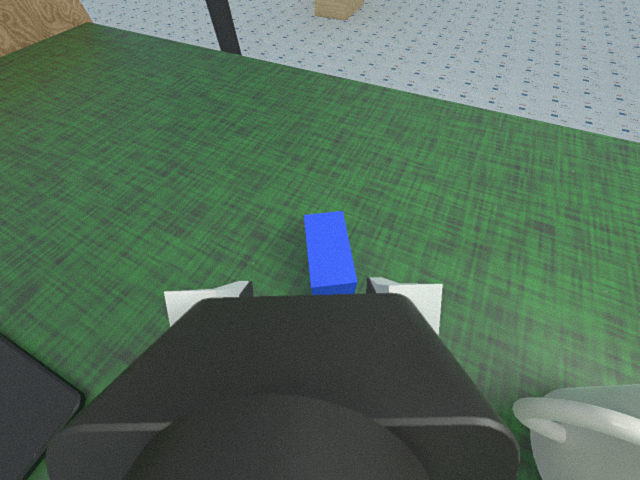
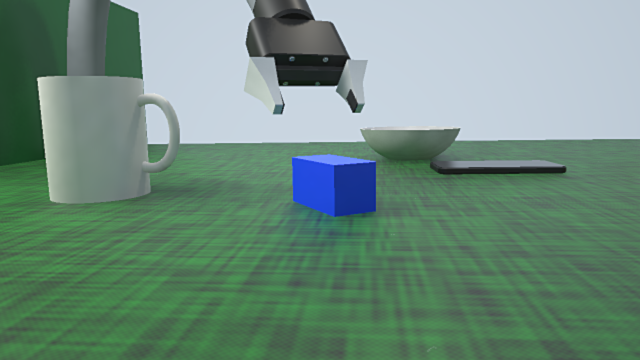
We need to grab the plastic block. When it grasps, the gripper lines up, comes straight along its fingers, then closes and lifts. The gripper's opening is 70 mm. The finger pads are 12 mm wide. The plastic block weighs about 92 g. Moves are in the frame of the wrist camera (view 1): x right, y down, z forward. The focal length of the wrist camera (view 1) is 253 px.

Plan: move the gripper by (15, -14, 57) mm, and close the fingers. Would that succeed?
Yes

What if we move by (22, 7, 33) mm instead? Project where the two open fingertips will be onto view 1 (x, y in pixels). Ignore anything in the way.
(294, 290) and (387, 287)

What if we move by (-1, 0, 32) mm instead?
(262, 281) and (356, 278)
